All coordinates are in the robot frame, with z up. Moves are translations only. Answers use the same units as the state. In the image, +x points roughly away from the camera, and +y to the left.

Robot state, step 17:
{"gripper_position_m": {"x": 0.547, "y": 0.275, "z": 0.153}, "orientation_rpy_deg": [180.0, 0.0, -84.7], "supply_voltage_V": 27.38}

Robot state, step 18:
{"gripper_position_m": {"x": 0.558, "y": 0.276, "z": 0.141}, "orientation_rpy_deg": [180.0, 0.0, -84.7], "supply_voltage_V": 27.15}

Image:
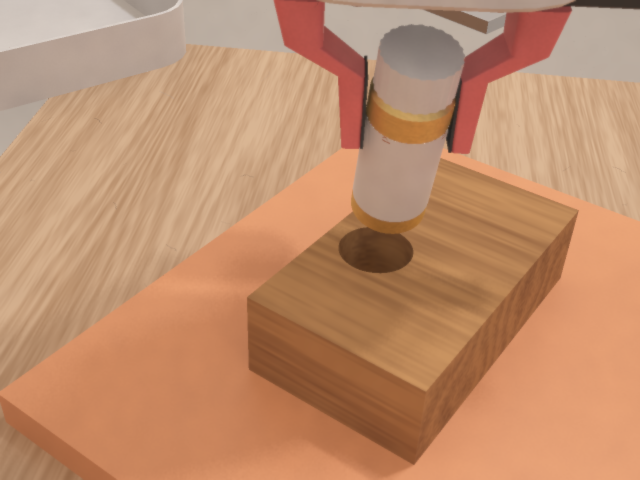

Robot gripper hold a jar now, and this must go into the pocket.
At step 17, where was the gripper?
{"x": 0.547, "y": 0.275, "z": 0.153}
